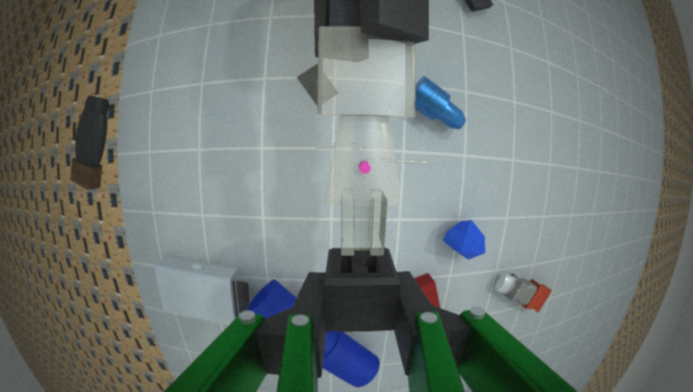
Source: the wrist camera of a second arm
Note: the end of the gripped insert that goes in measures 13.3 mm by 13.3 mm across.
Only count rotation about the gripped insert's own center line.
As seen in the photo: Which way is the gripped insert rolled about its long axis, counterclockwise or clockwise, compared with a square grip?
Clockwise

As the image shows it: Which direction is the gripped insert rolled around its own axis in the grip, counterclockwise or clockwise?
Clockwise

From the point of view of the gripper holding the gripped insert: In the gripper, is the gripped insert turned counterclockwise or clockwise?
Clockwise

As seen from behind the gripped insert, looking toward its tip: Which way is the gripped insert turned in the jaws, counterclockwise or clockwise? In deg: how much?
Clockwise, 31 degrees
